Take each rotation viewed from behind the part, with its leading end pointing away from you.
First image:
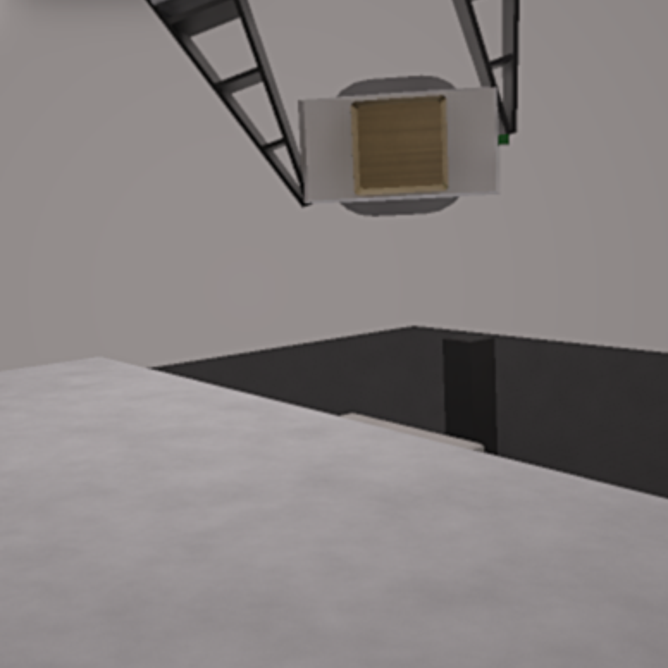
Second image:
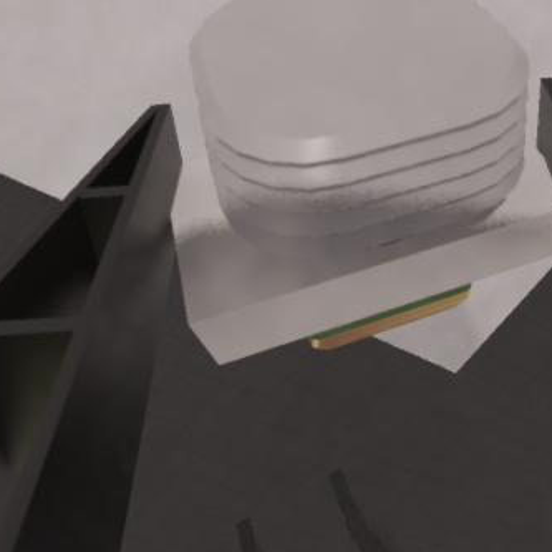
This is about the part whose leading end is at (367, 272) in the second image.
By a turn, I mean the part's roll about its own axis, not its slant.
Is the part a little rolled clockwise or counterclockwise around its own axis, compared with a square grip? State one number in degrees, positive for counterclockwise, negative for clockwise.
16
